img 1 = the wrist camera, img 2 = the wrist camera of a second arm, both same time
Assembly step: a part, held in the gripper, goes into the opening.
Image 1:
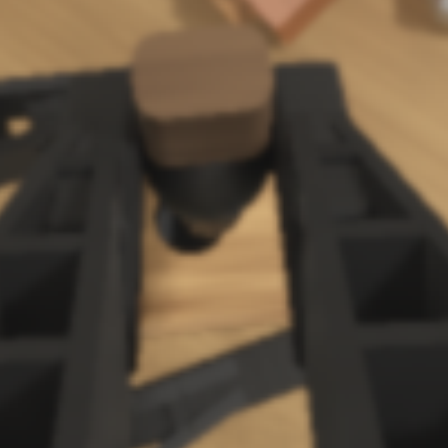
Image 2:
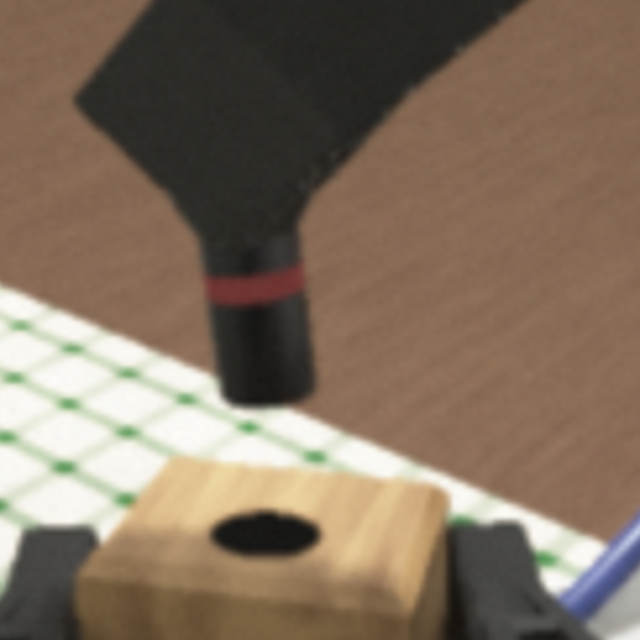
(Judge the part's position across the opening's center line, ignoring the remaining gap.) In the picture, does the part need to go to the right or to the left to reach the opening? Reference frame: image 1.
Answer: It needs to go to the left.
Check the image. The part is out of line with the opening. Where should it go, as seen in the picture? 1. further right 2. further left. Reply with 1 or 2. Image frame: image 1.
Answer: 2
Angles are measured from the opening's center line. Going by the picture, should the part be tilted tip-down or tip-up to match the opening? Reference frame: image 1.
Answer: tip-up
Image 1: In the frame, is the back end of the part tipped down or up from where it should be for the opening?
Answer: up
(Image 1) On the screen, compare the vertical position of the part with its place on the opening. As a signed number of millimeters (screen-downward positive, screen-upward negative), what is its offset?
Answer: -0.7 mm
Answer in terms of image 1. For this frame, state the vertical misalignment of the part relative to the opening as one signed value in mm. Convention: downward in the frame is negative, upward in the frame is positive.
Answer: +0.7 mm
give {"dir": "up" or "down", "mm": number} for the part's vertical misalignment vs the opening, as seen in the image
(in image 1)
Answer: {"dir": "up", "mm": 0.7}
